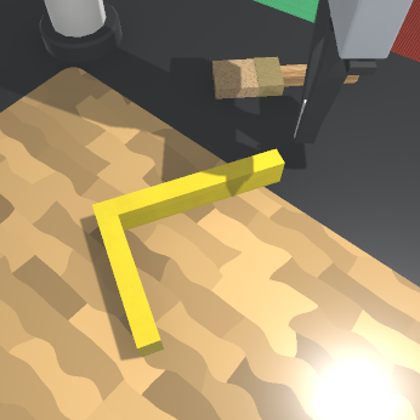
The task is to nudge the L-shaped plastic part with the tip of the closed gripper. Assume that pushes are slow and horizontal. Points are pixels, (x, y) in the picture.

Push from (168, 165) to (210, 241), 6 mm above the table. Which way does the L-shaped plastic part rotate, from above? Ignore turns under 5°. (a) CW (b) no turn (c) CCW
a
